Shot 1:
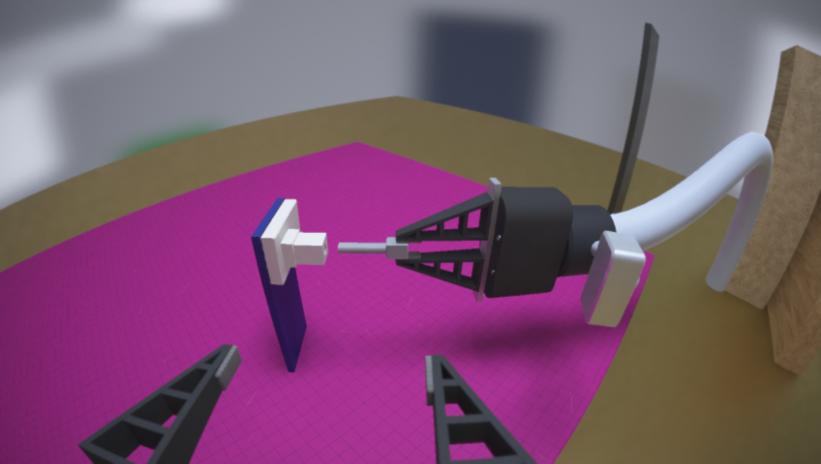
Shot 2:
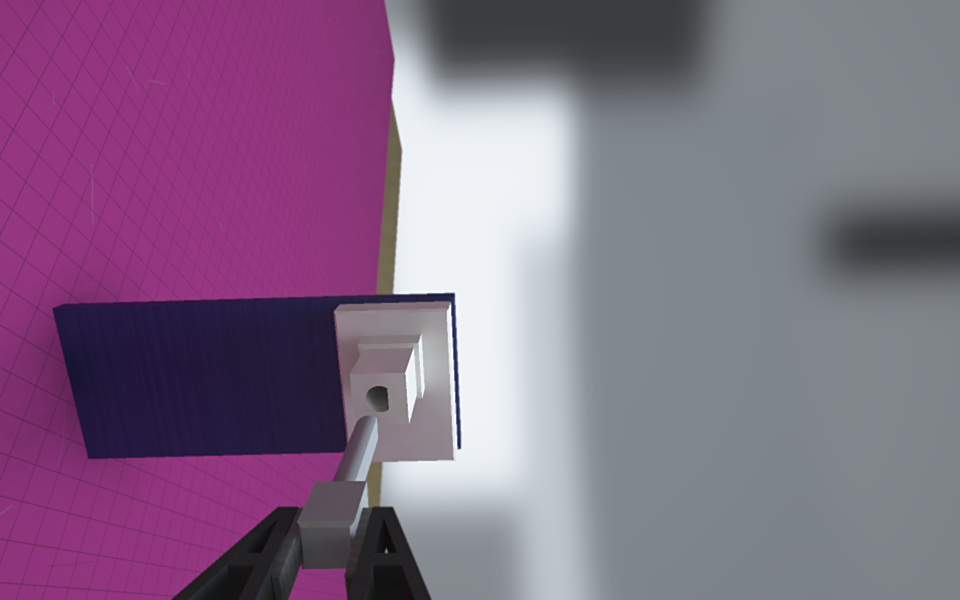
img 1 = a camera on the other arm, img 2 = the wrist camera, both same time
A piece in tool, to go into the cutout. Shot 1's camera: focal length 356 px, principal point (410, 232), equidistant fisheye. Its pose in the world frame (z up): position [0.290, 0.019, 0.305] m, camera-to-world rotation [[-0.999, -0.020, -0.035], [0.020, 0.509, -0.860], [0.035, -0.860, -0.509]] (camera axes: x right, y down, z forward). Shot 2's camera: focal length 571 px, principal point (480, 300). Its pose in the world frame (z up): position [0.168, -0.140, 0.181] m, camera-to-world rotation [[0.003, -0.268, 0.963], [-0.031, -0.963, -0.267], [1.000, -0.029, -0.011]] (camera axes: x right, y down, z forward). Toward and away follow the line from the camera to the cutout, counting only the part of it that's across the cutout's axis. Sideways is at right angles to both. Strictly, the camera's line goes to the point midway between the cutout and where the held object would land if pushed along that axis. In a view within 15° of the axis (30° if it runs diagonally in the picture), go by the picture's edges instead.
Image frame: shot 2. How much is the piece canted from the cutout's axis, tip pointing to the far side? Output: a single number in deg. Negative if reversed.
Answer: 1

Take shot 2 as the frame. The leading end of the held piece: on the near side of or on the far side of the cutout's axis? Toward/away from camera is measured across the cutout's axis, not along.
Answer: far side

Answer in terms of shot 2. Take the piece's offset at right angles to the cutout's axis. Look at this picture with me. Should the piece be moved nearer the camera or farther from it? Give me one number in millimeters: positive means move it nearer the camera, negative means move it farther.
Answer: +6.0 mm

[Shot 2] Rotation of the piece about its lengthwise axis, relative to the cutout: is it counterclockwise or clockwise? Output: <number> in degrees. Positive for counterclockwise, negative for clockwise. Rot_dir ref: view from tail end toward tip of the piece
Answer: -2

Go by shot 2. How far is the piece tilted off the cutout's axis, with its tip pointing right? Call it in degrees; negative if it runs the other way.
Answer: -1

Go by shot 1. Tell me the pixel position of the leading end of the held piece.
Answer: (338, 247)

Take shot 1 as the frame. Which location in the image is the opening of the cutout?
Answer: (325, 249)

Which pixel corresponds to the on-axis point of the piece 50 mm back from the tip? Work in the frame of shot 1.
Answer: (397, 248)

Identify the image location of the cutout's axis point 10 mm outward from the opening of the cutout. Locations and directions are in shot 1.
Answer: (336, 249)

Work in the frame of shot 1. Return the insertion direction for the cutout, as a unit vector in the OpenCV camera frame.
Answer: [-1.00, -0.02, -0.04]

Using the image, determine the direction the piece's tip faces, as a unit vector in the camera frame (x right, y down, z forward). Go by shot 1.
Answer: [-1.00, -0.01, -0.02]

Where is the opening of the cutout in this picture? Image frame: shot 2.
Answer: (379, 399)

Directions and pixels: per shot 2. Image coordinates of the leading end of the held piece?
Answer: (369, 428)

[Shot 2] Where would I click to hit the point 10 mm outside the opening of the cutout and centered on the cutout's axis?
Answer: (374, 412)

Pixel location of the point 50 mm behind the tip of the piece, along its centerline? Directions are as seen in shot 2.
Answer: (335, 524)

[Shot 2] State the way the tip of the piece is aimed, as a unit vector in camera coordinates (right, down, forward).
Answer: [-0.02, -0.26, 0.97]

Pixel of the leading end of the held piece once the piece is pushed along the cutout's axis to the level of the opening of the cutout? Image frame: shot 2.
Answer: (375, 413)

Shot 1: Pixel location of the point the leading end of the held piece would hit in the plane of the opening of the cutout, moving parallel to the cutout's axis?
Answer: (326, 247)
